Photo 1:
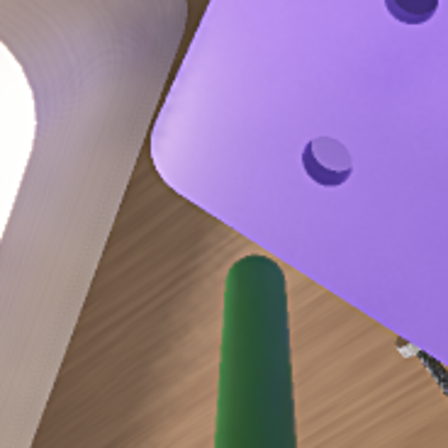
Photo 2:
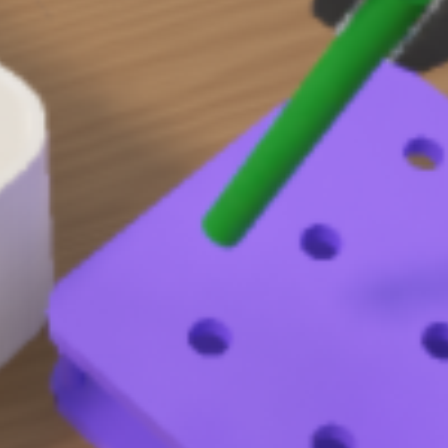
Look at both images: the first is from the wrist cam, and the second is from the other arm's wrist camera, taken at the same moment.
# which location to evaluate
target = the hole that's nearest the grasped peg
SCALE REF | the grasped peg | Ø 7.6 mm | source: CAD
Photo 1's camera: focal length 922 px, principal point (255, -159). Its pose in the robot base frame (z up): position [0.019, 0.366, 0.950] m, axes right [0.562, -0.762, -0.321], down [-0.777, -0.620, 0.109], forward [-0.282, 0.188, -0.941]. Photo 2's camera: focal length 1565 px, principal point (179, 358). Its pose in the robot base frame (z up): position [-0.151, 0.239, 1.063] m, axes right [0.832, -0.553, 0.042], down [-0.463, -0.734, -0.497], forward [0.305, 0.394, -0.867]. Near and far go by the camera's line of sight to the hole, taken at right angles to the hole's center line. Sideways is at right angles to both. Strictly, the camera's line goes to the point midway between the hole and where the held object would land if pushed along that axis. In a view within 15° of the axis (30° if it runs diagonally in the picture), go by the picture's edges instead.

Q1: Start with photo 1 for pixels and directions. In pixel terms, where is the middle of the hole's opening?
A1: (327, 161)
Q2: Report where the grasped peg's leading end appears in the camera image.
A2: (255, 285)
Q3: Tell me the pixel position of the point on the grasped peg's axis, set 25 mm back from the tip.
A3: (255, 409)
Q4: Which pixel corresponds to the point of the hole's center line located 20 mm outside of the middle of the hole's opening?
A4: (291, 223)
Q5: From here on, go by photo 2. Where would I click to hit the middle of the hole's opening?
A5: (210, 337)
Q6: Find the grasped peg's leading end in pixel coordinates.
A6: (222, 228)
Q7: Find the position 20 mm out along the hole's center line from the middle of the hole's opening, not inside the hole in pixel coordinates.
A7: (216, 279)
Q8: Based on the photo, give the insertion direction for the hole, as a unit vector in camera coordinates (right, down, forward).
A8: [-0.04, 0.50, 0.87]
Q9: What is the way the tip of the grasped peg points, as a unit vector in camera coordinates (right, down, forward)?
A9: [-0.38, 0.46, 0.80]
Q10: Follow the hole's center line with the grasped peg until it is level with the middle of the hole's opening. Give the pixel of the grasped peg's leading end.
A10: (210, 337)
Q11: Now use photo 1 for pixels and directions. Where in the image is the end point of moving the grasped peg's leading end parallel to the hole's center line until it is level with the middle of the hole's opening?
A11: (326, 160)
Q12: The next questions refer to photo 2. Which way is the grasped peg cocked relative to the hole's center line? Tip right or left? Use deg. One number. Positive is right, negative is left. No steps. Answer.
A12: -19.7
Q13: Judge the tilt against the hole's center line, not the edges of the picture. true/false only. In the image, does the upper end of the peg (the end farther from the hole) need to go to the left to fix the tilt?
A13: true
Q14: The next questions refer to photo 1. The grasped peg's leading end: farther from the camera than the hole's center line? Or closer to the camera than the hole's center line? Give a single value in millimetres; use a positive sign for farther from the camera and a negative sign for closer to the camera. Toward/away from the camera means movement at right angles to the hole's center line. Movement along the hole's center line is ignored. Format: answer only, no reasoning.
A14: 0
